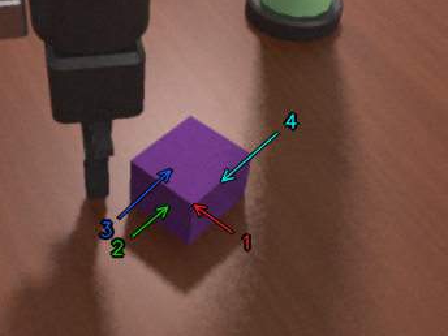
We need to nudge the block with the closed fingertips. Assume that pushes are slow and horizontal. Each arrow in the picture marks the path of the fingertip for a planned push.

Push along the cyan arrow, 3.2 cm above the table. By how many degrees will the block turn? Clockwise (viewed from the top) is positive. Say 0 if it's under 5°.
34
